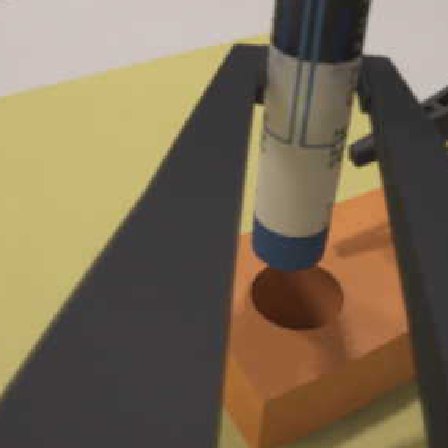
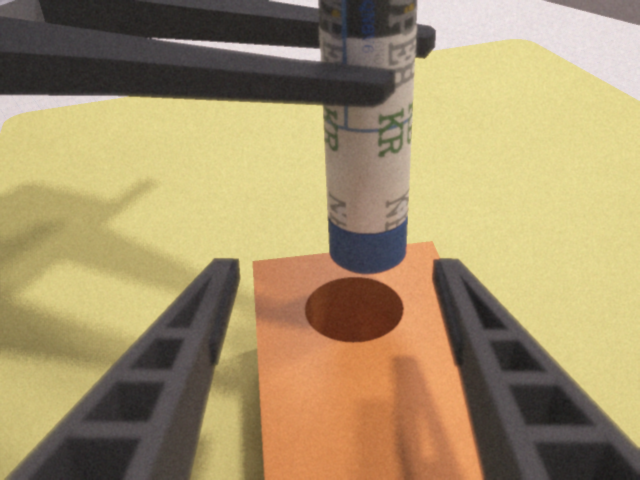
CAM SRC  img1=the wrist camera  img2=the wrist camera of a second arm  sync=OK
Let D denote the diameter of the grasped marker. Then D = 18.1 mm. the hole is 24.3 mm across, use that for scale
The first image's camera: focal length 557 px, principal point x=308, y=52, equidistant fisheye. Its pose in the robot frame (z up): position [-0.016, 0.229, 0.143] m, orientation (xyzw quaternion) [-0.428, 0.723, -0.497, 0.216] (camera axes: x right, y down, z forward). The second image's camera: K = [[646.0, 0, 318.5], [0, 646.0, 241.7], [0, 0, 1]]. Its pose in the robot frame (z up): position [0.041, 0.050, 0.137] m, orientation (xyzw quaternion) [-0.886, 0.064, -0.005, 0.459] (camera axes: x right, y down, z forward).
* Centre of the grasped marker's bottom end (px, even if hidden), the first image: x=287, y=247
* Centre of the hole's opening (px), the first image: x=297, y=293
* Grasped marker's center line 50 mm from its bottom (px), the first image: x=314, y=61
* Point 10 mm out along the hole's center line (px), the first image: x=301, y=267
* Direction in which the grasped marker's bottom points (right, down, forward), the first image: [-0.12, 0.91, 0.40]
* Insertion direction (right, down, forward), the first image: [-0.11, 0.90, 0.41]
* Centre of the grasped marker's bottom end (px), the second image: x=367, y=252
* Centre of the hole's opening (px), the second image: x=354, y=307
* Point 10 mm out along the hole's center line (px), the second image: x=353, y=275
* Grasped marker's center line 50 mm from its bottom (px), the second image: x=367, y=42
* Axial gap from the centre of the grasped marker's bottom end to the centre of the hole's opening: 1.47 cm
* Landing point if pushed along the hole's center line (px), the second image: x=368, y=300
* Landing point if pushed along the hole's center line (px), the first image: x=282, y=286

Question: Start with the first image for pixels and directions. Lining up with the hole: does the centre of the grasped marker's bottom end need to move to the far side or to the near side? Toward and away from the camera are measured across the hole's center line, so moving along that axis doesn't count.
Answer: Near side

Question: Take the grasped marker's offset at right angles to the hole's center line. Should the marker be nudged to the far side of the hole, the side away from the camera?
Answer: No

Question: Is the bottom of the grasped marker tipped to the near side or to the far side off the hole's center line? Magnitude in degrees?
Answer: Near side, 1 degree

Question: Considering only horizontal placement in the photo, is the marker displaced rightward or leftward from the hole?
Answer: It's displaced leftward.

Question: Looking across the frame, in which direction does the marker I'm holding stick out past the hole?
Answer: To the left.

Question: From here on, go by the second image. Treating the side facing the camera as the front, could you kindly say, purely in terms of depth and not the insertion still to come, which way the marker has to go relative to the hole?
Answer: Toward the front

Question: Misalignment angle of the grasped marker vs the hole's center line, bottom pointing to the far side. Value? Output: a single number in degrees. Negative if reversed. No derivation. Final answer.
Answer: +1
